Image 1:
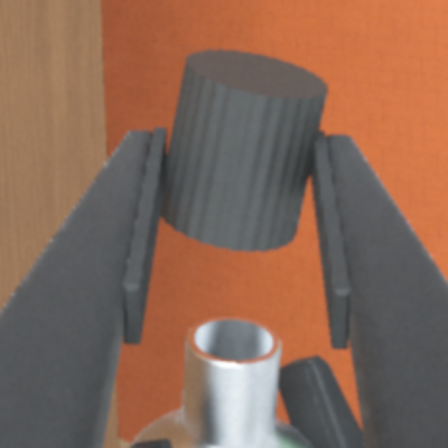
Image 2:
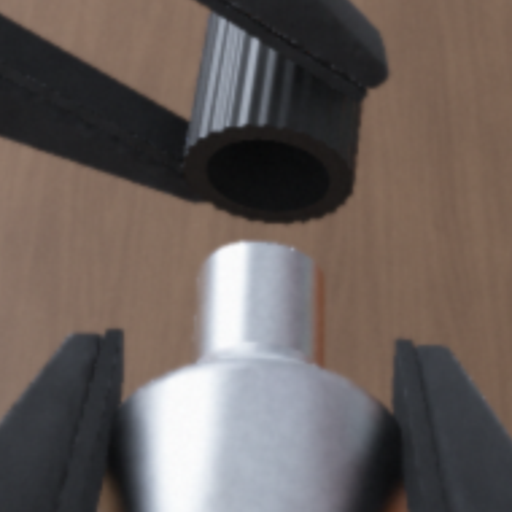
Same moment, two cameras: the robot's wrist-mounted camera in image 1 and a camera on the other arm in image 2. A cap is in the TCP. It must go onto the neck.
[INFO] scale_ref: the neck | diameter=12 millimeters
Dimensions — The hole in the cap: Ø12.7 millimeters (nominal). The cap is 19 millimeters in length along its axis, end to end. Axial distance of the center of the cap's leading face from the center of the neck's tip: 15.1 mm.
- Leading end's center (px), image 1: (226, 218)
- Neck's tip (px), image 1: (233, 339)
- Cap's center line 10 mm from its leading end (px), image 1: (242, 143)
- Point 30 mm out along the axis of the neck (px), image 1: (249, 110)
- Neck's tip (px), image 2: (260, 279)
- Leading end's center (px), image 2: (267, 176)
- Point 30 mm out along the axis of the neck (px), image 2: (268, 52)
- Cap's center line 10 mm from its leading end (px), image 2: (278, 99)
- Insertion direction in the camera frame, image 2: [-0.03, 0.75, -0.66]
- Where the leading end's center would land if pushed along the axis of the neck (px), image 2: (264, 297)
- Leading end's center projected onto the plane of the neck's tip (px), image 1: (219, 329)
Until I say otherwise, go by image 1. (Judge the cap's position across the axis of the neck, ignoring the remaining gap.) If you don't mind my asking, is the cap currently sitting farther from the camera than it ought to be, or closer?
farther
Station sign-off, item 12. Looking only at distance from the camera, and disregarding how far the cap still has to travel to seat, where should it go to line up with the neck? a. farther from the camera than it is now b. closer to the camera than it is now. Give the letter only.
b
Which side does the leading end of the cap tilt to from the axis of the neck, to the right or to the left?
Left
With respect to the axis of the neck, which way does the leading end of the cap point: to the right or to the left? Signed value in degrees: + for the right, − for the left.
-7.4
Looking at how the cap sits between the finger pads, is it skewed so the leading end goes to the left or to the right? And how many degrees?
Left, 10.2 deg
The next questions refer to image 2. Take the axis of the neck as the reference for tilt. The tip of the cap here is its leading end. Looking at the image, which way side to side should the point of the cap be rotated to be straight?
Right
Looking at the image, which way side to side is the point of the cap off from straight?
Left
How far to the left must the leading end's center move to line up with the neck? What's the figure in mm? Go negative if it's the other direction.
0.4
